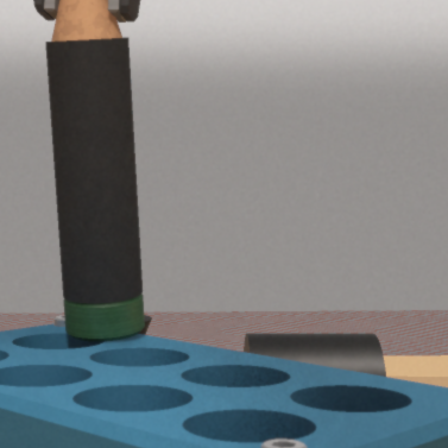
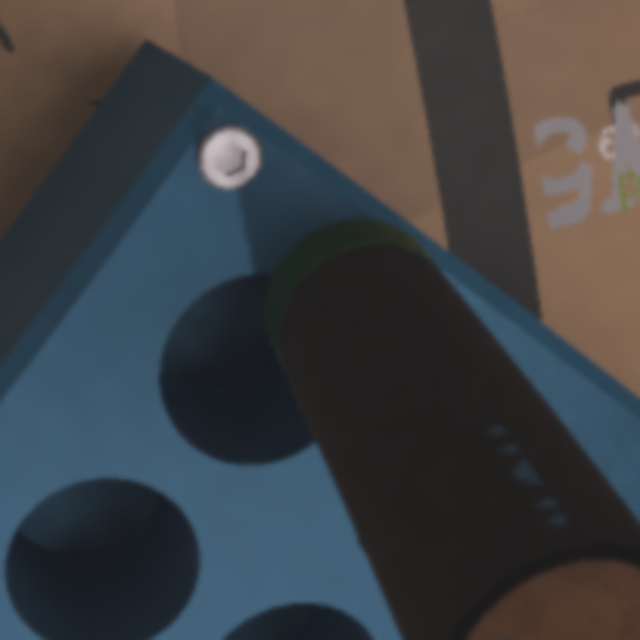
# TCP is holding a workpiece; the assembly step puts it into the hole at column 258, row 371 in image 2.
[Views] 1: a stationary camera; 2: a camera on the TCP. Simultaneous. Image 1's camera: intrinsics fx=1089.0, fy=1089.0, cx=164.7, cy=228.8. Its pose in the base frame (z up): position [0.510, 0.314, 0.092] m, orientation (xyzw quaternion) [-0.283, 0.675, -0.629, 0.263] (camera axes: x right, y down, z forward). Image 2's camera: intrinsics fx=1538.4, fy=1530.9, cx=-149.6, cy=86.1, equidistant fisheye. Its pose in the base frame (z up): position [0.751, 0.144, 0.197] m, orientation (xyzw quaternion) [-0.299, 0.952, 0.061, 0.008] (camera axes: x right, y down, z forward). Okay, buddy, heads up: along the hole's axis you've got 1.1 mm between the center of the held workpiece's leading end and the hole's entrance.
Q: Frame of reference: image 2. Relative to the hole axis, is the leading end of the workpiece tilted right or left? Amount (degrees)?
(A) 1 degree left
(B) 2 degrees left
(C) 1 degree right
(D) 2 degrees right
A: D

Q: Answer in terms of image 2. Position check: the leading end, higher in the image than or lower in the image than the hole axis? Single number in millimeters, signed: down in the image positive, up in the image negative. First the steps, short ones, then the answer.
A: Leading end at (349, 300), hole at (258, 371)
Gap along the axis ≈ 1.1 mm
Pushed straight in, it lands at (347, 297)
Its miss has a component of 72.2 px up in the image
Scale that way ≈ 9.47 px/mm
Offset = 72.2 / 9.47 = 7.6 mm
=> -7.6

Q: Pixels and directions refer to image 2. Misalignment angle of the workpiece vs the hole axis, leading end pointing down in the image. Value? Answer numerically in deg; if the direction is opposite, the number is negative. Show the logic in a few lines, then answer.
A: Leading end at (349, 300)
50 mm back along its center line: (498, 545)
If it were straight, that would be at (529, 472)
The difference has a component of 74.4 px down in the image
At about 13.08 px/mm, that's 74.4 / 13.08 = 5.7 mm
Its back end leans asin(5.7 / 50) = 7° that way, so its leading end points up in the image
=> -7
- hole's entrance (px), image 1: (58, 340)
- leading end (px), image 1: (105, 331)
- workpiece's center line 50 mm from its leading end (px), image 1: (91, 112)
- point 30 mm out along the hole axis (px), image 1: (57, 206)
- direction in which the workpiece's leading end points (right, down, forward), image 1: [0.05, 0.98, 0.18]
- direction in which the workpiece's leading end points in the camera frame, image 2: [0.08, -0.22, 0.97]
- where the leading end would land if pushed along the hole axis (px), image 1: (105, 336)
